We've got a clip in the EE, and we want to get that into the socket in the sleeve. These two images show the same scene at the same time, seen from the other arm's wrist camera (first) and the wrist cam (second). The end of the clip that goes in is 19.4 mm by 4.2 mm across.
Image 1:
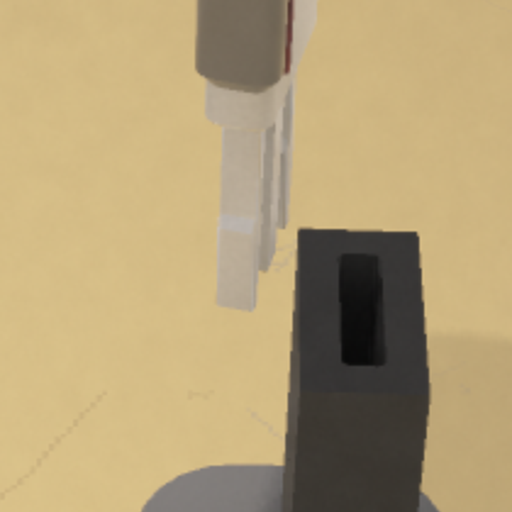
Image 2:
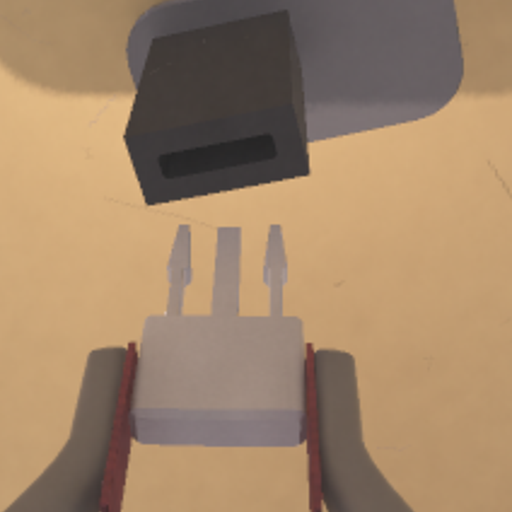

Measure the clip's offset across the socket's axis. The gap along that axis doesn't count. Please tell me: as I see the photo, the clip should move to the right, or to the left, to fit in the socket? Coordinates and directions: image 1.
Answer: To the right
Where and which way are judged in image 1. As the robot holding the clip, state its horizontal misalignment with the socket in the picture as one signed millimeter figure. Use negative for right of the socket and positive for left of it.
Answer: +12.5 mm
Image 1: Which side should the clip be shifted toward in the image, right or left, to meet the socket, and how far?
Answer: Right, 12.5 mm
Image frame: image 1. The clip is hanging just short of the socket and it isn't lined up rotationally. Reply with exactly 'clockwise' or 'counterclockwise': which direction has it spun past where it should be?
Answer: clockwise
